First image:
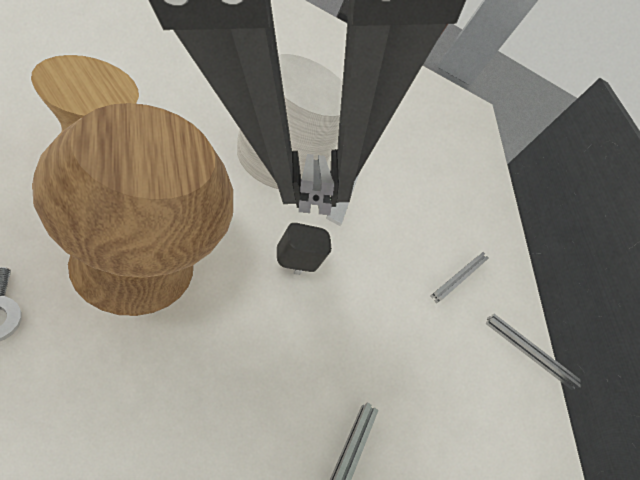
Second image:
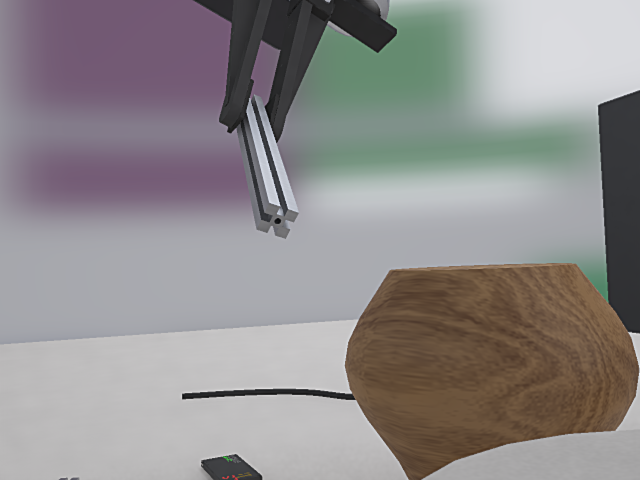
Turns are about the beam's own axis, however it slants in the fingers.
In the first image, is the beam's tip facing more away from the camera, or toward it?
away
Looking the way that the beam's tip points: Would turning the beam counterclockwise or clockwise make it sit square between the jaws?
counterclockwise
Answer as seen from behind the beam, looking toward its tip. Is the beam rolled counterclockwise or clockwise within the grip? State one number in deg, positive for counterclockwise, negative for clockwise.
-7.8
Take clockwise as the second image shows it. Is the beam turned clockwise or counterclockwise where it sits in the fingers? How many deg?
counterclockwise, 7.8°
